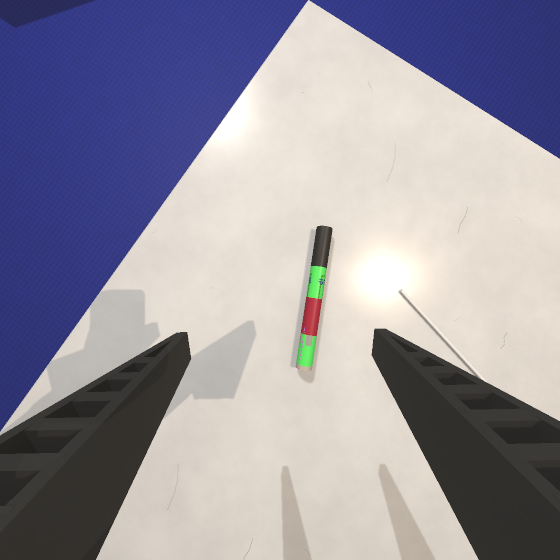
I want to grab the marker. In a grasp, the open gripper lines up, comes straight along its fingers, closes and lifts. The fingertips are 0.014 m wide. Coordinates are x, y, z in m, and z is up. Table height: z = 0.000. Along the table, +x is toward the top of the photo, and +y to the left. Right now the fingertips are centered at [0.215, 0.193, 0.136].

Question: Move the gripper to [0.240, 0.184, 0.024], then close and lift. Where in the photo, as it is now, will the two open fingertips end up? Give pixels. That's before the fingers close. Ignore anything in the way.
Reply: [245, 292] and [335, 290]

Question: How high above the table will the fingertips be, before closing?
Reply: 0.024 m

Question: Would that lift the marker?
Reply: No

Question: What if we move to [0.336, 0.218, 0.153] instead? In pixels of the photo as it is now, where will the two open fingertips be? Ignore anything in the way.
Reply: [118, 55] and [322, 51]

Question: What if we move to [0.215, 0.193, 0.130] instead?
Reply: [194, 342] and [368, 339]
